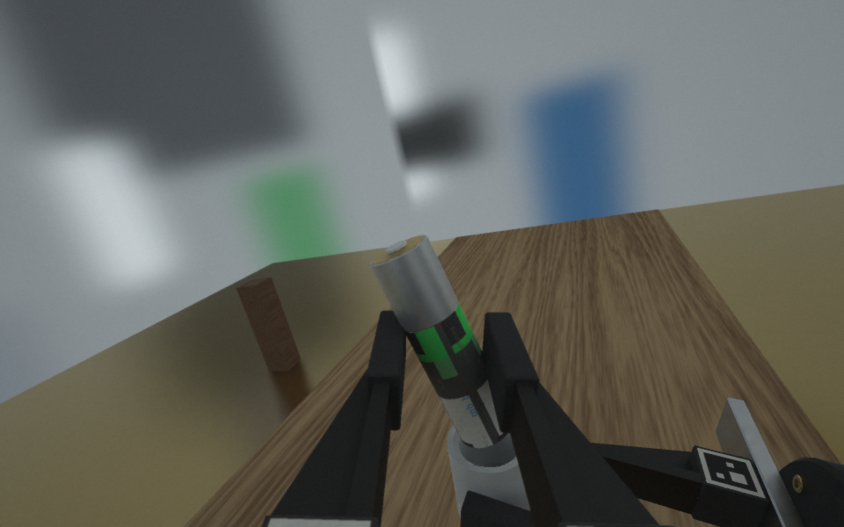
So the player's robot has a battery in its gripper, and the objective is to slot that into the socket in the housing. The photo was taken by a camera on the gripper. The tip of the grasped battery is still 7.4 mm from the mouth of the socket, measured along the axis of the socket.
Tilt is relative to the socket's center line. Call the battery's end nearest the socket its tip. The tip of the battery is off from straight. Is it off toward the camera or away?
toward

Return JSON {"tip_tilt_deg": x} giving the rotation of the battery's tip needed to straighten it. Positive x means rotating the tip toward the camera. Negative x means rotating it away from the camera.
{"tip_tilt_deg": -2}

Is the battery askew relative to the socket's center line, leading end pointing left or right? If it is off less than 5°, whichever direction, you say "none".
Right

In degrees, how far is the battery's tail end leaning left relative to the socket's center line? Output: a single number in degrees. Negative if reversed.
16

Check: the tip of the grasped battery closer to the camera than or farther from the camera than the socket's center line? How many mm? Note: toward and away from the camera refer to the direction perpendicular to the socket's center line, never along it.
2.6 mm closer

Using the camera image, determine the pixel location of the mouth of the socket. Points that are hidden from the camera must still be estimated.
(488, 439)

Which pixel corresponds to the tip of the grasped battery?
(486, 426)

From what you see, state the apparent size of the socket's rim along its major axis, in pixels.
61

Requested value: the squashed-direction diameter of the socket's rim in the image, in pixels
44

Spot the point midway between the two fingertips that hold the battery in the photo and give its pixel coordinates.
(444, 334)

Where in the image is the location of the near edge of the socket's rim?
(491, 462)

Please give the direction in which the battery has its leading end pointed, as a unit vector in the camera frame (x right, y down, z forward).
[0.43, 0.87, 0.25]

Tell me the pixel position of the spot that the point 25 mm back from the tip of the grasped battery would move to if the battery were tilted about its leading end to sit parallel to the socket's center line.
(478, 360)

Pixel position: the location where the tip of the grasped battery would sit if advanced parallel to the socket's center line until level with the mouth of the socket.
(488, 444)

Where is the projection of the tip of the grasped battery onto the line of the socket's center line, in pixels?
(486, 421)
